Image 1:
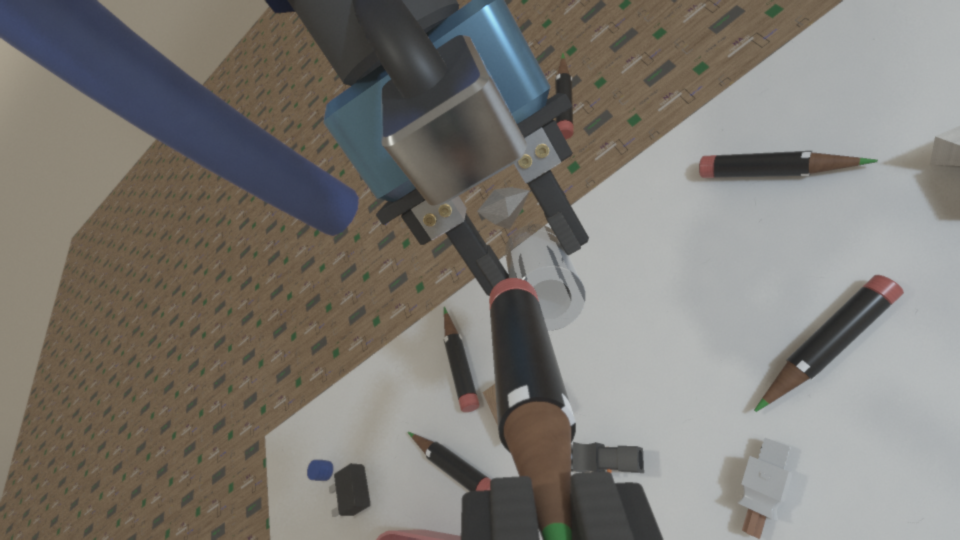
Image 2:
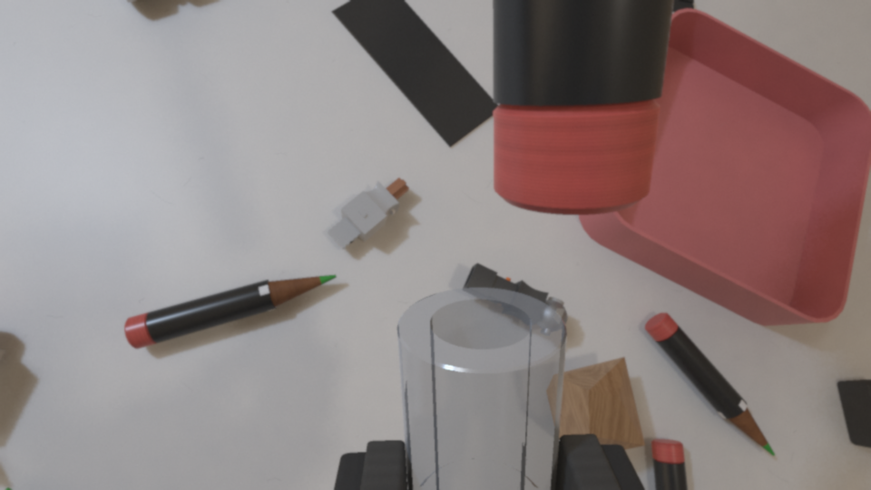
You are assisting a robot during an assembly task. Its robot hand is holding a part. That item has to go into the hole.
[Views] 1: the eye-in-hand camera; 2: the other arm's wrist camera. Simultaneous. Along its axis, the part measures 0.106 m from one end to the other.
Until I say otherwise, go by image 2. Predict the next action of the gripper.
Swing the part's tail end 3° to the far side, pivoting on its leading end. Shift the part 12 mm left and 19 mm to the far side. Then guide it straight in.
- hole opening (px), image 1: (549, 299)
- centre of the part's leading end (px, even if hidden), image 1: (513, 299)
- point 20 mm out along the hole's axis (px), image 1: (557, 323)
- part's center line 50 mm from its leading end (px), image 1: (527, 377)
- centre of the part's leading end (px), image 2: (567, 195)
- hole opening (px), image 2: (480, 321)
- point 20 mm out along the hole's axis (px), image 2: (480, 214)
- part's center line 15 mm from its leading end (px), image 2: (576, 53)
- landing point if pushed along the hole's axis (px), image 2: (554, 396)
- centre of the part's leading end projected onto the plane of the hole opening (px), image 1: (507, 268)
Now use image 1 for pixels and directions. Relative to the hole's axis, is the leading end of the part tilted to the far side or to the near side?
far side
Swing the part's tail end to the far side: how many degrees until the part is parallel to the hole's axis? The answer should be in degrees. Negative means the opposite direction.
3
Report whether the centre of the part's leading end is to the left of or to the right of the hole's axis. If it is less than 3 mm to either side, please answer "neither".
left
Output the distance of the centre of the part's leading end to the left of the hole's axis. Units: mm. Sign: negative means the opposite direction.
13
